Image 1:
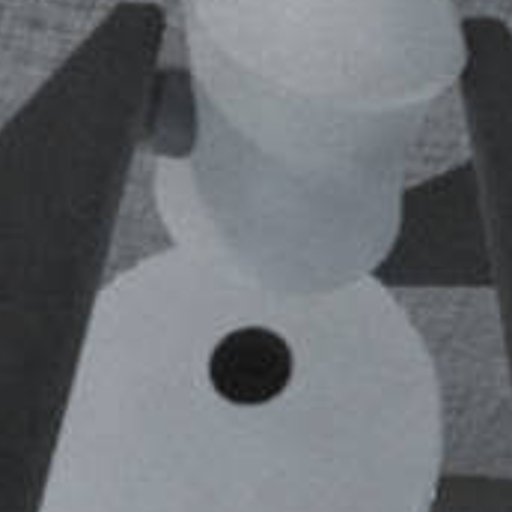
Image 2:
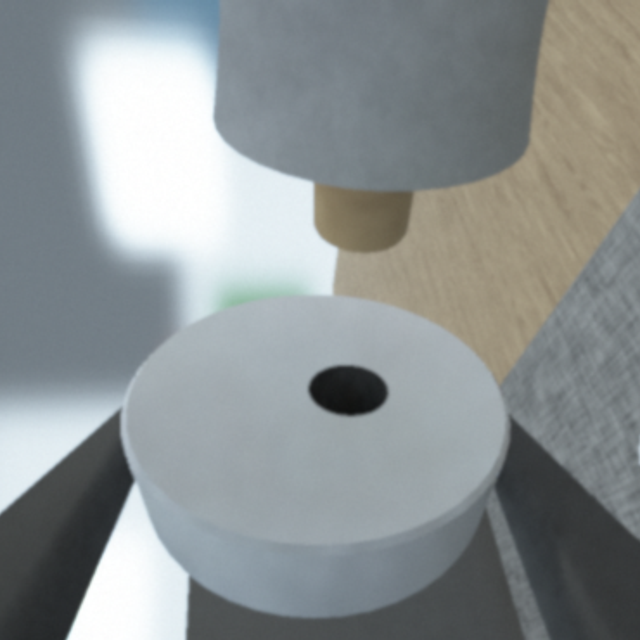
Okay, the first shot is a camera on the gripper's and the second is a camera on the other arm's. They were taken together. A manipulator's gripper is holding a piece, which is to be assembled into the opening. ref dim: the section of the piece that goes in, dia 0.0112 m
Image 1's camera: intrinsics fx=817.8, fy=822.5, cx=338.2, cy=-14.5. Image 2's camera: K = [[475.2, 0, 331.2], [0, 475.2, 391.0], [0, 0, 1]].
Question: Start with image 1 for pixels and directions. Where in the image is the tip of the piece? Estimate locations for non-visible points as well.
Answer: (263, 250)
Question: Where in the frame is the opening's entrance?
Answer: (251, 364)
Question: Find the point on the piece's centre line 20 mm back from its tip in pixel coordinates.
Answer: (292, 141)
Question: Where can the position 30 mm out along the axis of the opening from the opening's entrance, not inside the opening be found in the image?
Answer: (249, 230)
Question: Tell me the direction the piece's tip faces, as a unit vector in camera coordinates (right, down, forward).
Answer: [-0.22, 0.82, 0.54]
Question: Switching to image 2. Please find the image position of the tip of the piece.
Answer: (359, 227)
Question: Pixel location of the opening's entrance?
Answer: (348, 388)
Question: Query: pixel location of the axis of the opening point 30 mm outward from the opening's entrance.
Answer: (363, 192)
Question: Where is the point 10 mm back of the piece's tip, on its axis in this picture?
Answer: (368, 138)
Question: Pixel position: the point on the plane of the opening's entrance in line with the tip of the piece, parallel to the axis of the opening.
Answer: (347, 396)
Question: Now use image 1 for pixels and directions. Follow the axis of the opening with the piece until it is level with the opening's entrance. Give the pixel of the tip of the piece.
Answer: (263, 366)
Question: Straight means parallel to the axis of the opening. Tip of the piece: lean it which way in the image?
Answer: Right
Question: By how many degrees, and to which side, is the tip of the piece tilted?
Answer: 10° to the left
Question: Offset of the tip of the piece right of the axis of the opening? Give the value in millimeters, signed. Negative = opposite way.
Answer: 2
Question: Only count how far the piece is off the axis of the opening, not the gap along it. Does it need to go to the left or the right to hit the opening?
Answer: left
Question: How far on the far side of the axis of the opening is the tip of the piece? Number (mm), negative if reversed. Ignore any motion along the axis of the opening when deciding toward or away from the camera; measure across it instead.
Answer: 0
